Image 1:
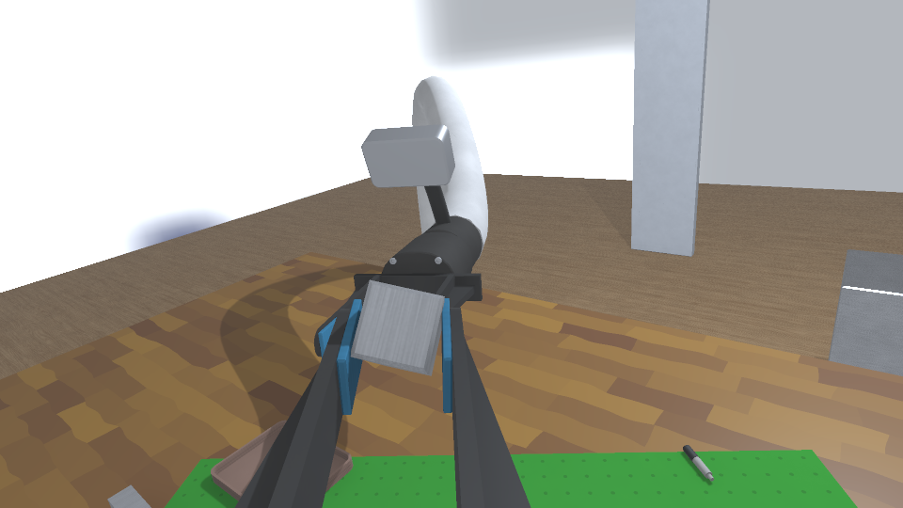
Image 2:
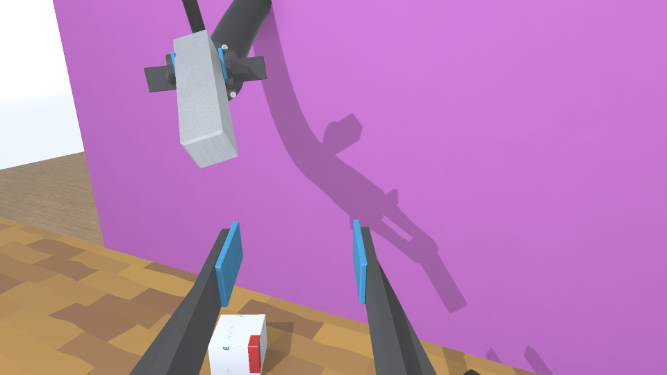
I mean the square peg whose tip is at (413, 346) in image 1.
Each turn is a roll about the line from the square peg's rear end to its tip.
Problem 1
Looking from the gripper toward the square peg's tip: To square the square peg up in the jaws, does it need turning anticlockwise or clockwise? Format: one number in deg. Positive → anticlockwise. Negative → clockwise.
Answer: +13
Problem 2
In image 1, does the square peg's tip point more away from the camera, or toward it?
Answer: Away
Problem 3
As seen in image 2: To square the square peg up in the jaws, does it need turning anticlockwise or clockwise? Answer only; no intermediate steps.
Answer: Clockwise
